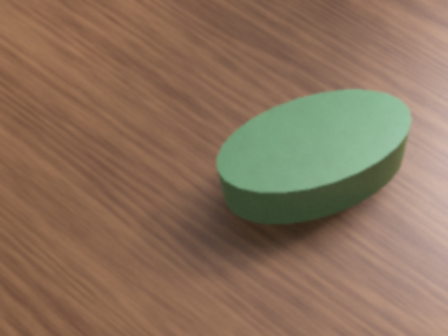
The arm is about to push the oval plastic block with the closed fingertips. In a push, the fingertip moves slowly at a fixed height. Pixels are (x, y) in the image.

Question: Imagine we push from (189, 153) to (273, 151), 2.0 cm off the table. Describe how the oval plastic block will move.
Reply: It slides along with almost no turn.

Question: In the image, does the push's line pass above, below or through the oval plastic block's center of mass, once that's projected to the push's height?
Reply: Through it

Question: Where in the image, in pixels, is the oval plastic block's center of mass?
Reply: (315, 157)

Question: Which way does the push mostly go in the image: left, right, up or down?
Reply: right
